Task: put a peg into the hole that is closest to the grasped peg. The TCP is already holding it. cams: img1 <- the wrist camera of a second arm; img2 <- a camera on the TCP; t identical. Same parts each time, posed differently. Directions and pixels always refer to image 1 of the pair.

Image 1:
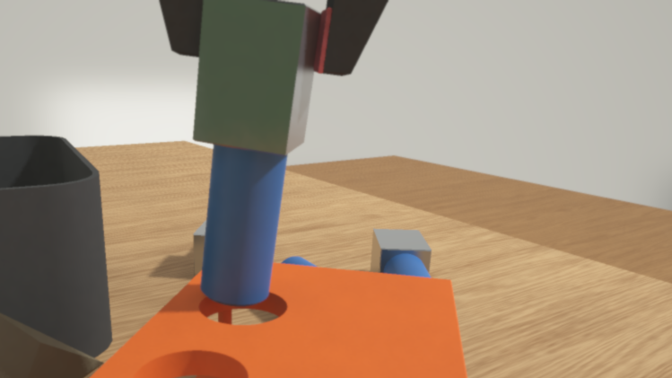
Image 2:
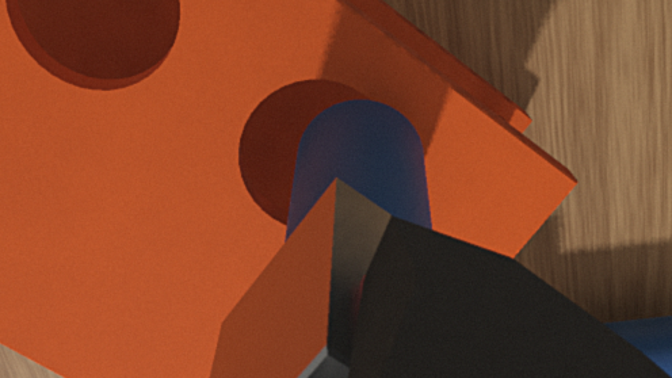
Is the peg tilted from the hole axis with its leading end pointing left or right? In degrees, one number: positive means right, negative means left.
-6
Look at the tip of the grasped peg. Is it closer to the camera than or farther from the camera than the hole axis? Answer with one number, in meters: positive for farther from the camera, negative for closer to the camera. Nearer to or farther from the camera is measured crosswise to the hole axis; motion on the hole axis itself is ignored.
0.0066
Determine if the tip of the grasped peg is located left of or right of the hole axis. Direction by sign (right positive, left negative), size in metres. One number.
-0.0026
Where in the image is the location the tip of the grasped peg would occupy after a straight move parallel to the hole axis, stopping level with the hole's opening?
(234, 296)
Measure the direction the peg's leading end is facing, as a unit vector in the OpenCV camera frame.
[-0.12, 0.94, 0.33]
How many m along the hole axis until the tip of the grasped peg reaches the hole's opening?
0.0012 m

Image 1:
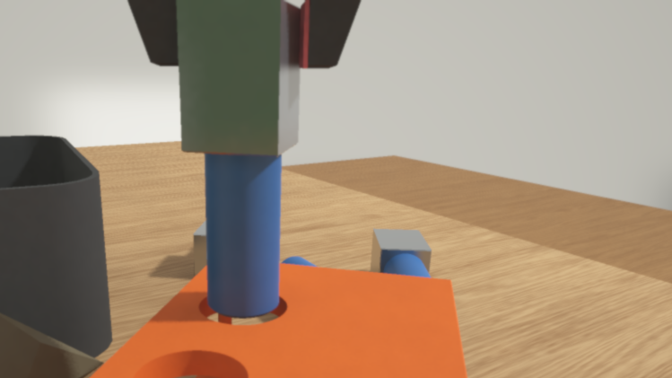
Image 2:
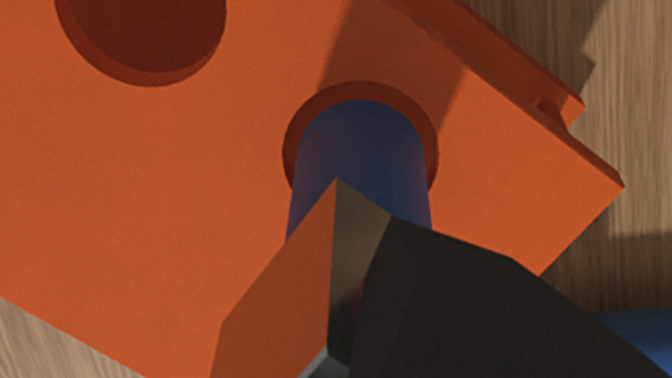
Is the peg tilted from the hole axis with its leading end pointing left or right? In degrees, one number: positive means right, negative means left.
0
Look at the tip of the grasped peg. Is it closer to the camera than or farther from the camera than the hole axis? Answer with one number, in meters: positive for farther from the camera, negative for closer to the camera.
0.0000
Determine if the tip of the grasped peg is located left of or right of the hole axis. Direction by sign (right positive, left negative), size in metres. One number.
0.0000
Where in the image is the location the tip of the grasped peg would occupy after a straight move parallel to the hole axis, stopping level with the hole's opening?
(243, 305)
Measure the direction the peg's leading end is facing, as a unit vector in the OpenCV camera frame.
[-0.02, 0.95, 0.30]
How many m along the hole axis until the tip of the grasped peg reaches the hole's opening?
0.0002 m

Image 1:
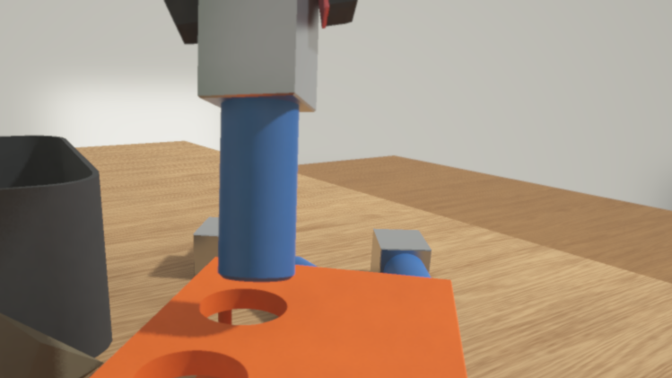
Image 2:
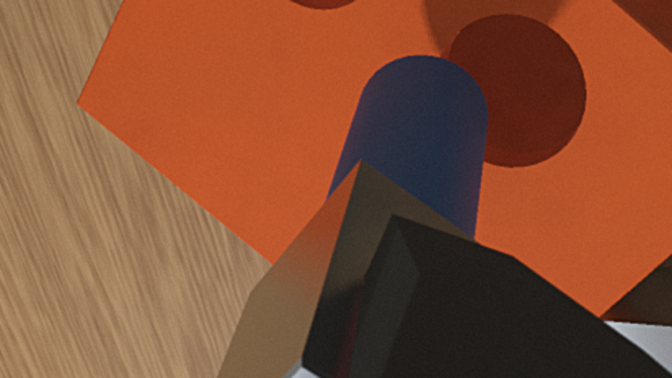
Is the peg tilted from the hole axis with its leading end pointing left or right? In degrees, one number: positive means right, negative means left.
-1
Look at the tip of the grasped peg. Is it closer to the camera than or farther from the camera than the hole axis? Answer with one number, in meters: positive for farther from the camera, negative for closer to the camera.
-0.0098
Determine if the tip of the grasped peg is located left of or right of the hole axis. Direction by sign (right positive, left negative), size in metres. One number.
0.0036
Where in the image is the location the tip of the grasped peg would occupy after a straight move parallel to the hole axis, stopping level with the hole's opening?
(256, 320)
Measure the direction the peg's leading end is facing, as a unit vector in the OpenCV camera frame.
[-0.02, 1.00, 0.06]
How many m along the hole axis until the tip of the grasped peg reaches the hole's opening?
0.0125 m
